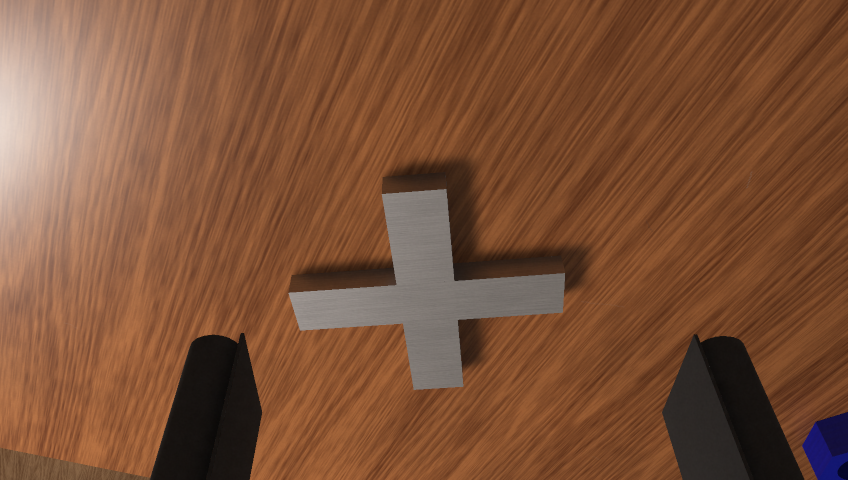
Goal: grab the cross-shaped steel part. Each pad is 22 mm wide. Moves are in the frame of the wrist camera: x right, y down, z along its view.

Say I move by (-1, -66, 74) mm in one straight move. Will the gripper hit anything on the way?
No

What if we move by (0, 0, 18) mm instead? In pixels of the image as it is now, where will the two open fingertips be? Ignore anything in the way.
(275, 357) and (644, 358)
